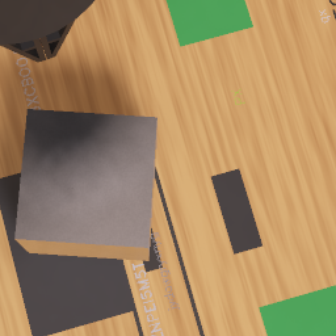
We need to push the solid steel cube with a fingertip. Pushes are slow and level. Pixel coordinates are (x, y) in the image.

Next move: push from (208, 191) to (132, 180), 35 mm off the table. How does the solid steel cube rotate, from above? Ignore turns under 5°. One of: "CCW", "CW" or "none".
none
